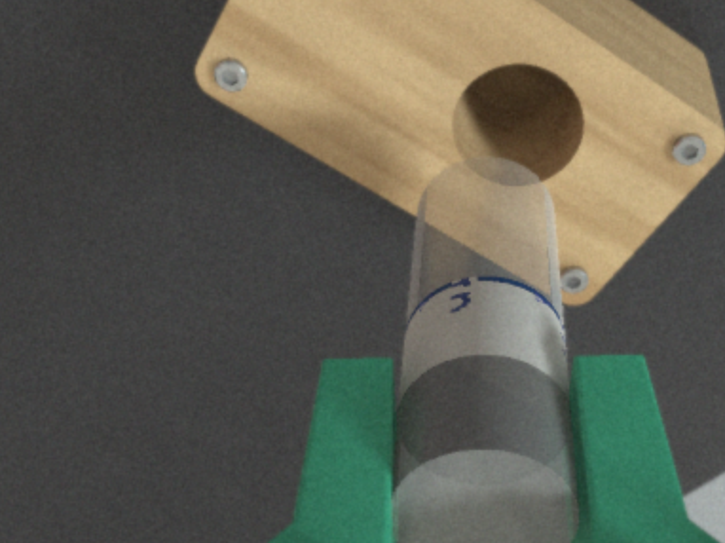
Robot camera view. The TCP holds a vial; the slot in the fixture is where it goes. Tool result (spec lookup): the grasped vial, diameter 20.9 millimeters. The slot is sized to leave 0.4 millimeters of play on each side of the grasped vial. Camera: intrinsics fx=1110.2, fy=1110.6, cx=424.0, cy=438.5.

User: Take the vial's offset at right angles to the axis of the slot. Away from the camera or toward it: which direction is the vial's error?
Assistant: Away from the camera.
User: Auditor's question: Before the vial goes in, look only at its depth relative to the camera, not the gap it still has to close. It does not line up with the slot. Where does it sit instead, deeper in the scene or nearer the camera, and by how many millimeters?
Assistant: Deeper in the scene, 4 mm
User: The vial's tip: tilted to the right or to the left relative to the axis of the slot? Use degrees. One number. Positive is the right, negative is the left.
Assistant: -2
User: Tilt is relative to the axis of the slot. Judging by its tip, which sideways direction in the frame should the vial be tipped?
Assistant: Right
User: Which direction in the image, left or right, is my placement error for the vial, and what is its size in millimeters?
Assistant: Left, 4 mm
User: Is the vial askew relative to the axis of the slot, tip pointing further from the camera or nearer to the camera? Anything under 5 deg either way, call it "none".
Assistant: none
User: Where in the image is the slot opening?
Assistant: x=517, y=127
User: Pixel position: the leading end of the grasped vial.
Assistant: x=485, y=216
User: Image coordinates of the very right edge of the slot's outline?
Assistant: x=583, y=129
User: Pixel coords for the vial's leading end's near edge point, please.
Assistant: x=487, y=159
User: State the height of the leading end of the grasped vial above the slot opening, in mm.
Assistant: 21 mm
